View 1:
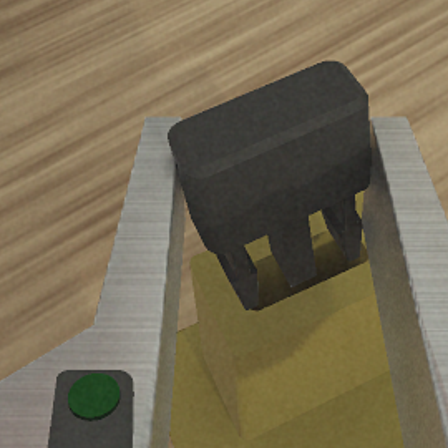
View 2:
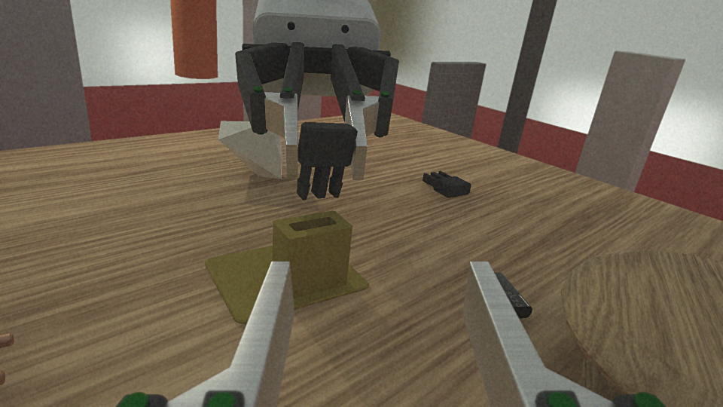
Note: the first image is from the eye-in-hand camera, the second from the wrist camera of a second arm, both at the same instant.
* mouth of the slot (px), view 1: (301, 265)
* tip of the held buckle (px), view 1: (293, 264)
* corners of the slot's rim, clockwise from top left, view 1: (230, 272), (347, 220), (372, 258), (251, 314)
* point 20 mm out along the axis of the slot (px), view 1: (303, 195)
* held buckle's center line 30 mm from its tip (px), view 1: (271, 135)
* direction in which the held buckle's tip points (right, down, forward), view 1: [0.14, 0.75, 0.65]
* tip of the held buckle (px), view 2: (317, 195)
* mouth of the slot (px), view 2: (313, 223)
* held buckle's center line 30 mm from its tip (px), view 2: (328, 136)
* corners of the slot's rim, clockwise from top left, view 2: (287, 223), (329, 216), (338, 223), (295, 231)
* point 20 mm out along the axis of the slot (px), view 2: (315, 184)
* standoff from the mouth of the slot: 11.8 mm
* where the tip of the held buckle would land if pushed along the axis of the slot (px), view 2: (316, 217)
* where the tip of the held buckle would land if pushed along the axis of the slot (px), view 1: (293, 303)

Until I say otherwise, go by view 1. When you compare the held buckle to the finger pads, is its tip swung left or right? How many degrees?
right, 8°

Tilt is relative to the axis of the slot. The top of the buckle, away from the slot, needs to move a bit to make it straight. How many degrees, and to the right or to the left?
6° to the right

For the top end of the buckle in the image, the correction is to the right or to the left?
right

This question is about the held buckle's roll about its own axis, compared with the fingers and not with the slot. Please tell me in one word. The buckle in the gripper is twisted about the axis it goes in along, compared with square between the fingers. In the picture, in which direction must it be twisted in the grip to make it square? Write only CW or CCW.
CW

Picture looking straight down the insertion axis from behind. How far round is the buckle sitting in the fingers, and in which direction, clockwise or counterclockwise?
24° counterclockwise

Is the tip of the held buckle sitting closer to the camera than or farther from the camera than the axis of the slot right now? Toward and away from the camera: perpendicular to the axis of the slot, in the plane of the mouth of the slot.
closer

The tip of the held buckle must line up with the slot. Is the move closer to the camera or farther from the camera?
farther

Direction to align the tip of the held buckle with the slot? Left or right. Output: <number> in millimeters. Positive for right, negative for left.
1.3

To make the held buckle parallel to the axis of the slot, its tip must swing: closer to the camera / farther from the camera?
farther

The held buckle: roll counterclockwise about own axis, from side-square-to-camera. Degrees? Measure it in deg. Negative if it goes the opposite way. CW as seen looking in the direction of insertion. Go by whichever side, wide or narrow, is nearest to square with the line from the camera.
18

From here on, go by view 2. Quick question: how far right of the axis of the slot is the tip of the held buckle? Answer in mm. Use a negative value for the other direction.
1.3

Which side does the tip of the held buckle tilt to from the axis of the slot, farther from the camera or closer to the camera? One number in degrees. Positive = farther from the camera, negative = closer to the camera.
2
